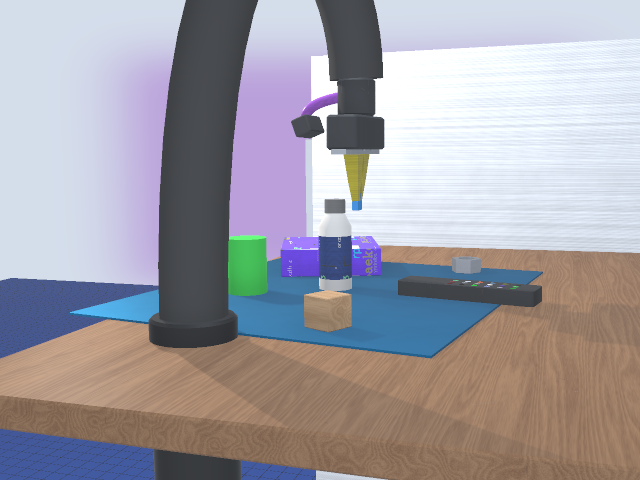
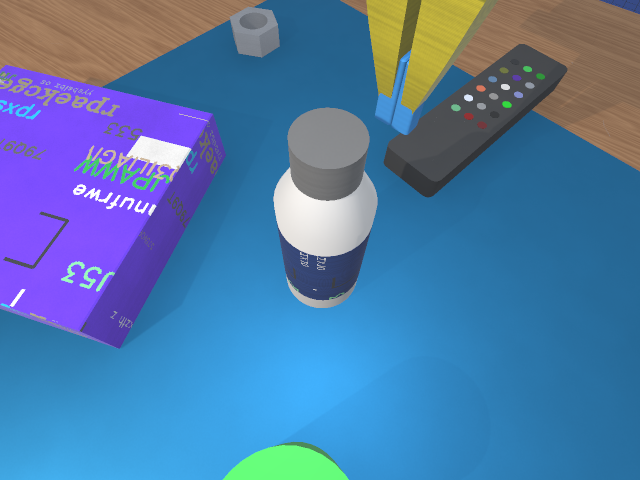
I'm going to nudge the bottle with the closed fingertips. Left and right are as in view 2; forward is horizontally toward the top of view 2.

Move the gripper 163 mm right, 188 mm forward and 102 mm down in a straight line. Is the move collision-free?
No.
